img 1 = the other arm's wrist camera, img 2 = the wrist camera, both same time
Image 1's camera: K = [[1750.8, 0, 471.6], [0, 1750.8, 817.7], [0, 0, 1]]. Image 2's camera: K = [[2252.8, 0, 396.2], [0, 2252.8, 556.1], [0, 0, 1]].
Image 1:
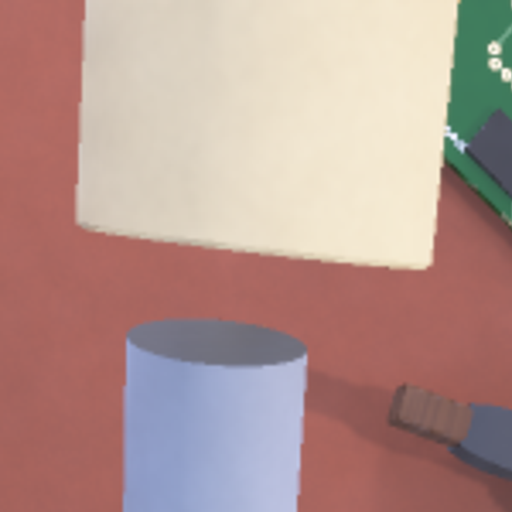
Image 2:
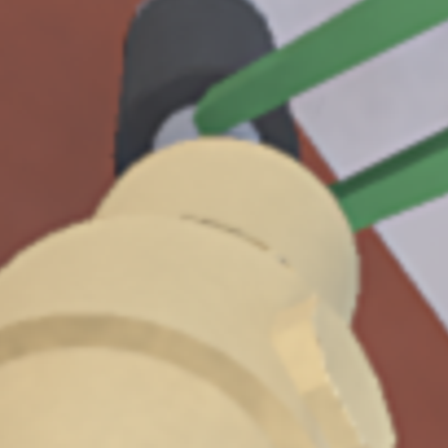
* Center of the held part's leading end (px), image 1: (255, 248)
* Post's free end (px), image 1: (217, 341)
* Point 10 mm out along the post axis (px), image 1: (225, 155)
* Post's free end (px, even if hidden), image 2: (216, 282)
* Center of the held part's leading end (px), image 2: (224, 269)
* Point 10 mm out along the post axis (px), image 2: (219, 320)
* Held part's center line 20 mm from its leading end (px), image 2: (179, 370)
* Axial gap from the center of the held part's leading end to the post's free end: 5.6 mm
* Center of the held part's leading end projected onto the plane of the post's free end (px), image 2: (222, 250)
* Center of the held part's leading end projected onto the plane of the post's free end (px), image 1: (250, 351)
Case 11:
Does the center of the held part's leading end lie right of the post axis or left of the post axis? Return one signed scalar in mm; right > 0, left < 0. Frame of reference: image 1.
1.9
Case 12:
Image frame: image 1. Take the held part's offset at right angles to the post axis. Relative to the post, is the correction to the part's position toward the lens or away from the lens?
Away from the lens
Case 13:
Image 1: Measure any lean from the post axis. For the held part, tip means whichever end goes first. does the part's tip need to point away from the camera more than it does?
yes
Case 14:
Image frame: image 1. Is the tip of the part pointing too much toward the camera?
Yes
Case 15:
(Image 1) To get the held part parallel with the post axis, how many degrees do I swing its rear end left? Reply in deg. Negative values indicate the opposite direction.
1
